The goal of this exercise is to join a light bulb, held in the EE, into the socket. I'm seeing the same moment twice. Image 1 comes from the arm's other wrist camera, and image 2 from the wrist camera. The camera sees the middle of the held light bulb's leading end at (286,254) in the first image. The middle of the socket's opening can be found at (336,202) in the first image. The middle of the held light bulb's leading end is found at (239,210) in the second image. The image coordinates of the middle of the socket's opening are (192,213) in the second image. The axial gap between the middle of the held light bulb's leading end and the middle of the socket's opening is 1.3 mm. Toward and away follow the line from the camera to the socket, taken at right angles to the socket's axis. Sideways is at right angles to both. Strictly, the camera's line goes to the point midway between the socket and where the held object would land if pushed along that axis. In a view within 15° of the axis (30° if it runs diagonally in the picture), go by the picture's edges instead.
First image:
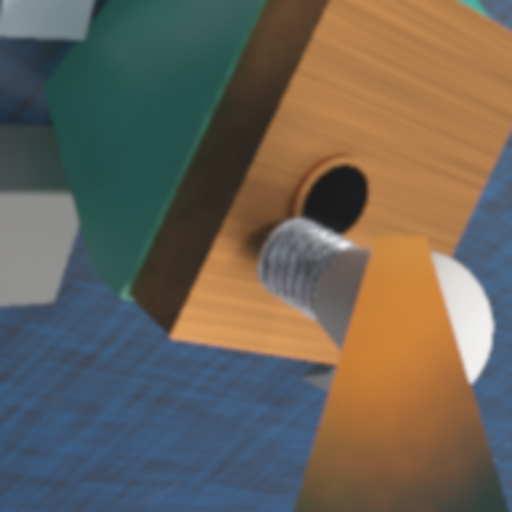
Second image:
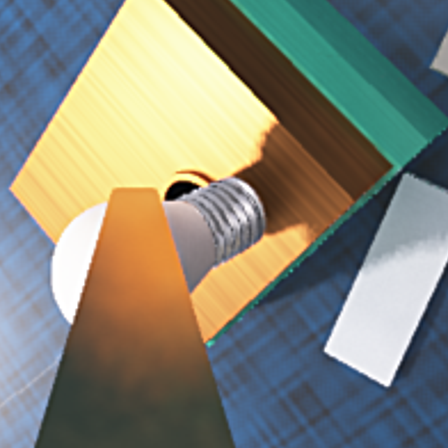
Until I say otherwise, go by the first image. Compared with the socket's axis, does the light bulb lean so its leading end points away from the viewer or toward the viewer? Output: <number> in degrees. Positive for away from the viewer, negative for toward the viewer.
-7
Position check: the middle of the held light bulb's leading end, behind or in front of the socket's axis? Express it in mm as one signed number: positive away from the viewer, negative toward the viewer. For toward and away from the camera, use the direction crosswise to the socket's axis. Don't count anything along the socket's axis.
-4.2
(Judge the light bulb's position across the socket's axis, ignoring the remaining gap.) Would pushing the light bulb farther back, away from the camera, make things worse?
No
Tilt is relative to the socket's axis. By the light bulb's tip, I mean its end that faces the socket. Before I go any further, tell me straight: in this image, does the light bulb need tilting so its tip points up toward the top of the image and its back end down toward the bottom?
Yes
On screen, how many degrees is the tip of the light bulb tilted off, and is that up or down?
6°, down
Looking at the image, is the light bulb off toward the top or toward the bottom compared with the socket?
It's off toward the bottom of the image.
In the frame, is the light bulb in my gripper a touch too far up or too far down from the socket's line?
down
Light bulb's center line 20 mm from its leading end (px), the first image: (355,293)
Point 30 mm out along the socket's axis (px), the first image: (427,263)
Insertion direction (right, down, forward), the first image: [-0.63, -0.30, 0.72]
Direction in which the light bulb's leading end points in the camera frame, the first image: [-0.74, -0.28, 0.62]
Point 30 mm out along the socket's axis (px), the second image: (111,272)
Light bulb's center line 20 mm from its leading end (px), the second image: (176,243)
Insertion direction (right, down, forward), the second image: [0.63, -0.29, 0.72]
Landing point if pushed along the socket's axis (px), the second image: (242,208)
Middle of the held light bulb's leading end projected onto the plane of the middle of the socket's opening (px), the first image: (282,251)
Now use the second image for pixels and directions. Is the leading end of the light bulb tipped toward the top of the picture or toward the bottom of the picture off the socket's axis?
Down
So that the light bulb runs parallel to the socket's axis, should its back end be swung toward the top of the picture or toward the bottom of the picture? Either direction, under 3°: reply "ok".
Down
